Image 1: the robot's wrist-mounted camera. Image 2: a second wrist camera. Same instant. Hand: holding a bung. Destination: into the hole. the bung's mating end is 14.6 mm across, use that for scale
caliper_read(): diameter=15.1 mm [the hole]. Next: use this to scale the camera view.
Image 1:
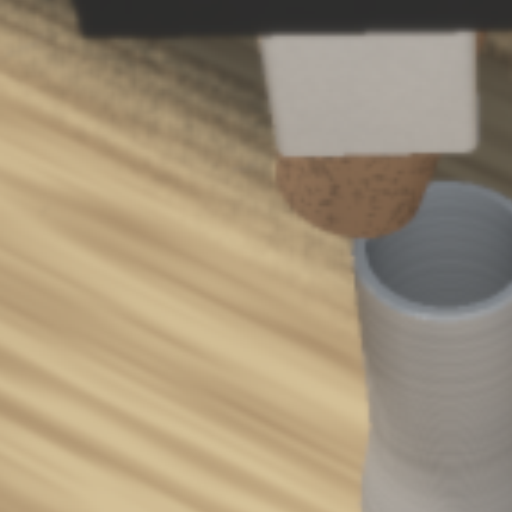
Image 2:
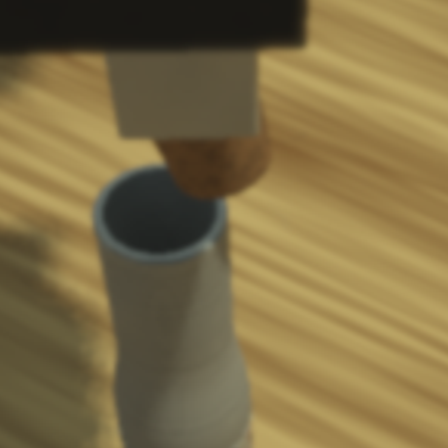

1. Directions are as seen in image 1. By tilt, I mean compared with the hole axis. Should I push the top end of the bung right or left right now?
Left
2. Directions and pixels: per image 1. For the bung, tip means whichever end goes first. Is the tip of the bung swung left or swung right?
It's swung left.
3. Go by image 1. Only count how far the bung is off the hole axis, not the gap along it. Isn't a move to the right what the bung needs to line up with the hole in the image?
Yes
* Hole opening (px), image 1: (446, 246)
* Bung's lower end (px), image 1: (349, 183)
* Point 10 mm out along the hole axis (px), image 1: (444, 168)
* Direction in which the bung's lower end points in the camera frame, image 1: [-0.29, 0.54, 0.79]
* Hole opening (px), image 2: (160, 210)
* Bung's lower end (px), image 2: (222, 160)
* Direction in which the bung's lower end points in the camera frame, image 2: [0.19, 0.53, 0.82]
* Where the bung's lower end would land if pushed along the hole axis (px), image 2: (224, 207)
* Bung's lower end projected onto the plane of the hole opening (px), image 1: (356, 249)
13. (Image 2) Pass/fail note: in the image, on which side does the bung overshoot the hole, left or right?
Right
